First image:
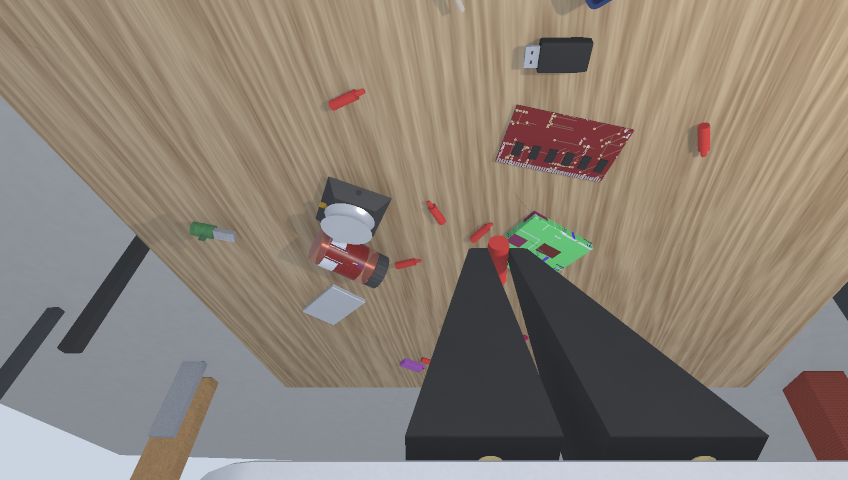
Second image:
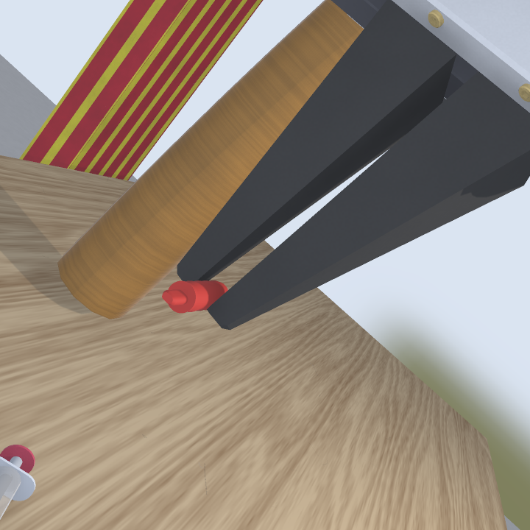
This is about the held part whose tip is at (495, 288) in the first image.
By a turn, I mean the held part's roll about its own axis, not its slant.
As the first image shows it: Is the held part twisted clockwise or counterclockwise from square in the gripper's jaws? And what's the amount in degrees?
4 degrees clockwise

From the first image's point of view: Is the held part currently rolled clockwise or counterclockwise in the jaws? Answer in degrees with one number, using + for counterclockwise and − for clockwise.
-4

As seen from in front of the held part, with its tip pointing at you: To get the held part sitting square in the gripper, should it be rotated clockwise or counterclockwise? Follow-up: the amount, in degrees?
4 degrees clockwise
